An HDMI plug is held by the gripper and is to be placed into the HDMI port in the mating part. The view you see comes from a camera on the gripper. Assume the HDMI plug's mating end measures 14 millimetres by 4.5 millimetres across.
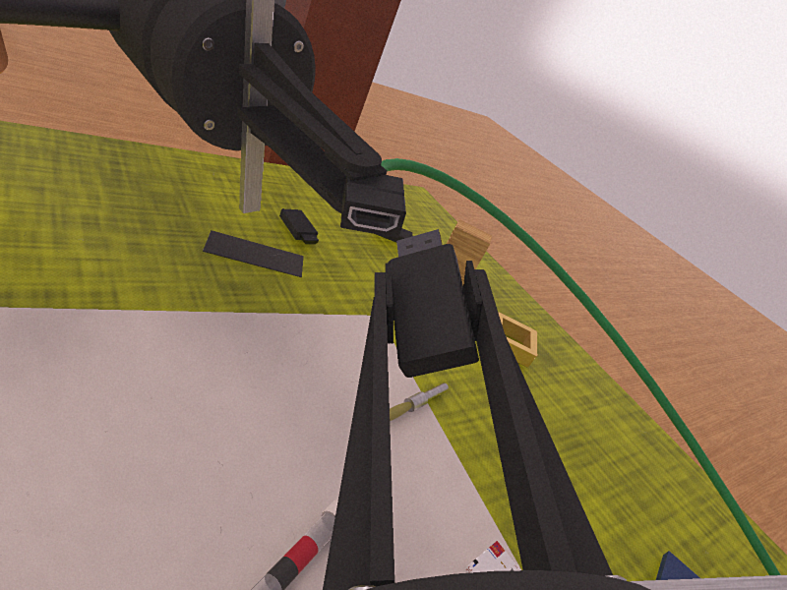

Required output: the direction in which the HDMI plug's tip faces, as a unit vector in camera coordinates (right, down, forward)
[-0.08, -0.79, 0.61]

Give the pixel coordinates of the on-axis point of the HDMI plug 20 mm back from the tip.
(426, 287)

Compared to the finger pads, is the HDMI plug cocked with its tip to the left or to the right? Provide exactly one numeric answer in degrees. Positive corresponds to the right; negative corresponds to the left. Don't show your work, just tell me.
-2.9

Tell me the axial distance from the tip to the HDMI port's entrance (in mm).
7.8

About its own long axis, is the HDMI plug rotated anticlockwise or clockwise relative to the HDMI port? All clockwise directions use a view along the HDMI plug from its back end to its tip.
Anticlockwise

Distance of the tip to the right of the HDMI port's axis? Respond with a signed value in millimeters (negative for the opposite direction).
14.7

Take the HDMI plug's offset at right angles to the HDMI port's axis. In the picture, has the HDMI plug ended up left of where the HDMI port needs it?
No

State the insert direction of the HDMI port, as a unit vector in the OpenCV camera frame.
[-0.03, -0.68, 0.74]

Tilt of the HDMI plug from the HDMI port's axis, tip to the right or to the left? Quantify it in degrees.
2.4° left

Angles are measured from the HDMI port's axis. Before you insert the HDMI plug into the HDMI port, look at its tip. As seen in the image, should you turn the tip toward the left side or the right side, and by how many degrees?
The right side, 2.4 degrees

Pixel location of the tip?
(419, 239)

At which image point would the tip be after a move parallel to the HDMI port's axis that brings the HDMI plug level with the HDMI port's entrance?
(417, 225)

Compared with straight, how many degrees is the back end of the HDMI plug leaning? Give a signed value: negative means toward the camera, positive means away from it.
+10.1°

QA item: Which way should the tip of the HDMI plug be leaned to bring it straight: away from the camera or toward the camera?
The tip should be leaned 10.1° away from the camera.

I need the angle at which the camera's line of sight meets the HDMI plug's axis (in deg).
46.5

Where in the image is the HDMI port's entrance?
(373, 219)

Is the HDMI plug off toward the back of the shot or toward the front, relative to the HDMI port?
Toward the back

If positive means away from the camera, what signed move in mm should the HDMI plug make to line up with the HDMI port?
-3.3 mm
